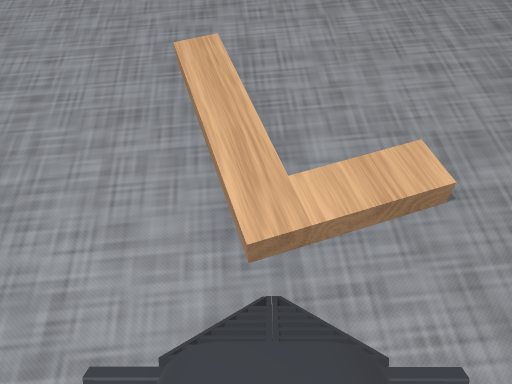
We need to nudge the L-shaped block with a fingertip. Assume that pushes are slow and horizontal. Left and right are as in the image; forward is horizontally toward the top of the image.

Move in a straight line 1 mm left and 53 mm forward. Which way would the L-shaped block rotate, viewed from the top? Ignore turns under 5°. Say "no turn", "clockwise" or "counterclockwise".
no turn

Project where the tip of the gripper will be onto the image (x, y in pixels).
(268, 202)

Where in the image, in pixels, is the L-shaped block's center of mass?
(268, 144)

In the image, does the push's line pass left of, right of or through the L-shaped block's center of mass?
Through it
